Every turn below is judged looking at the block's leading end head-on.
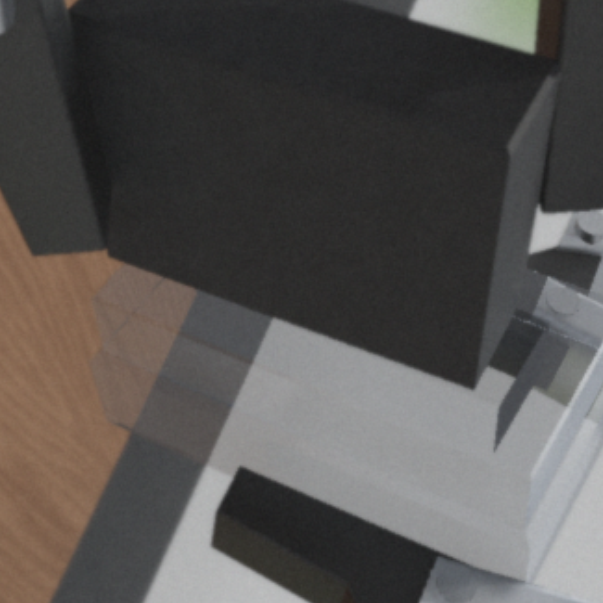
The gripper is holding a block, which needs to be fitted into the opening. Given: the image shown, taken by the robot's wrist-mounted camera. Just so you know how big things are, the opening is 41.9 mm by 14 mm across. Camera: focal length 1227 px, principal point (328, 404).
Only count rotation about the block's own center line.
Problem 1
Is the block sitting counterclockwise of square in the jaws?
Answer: Yes
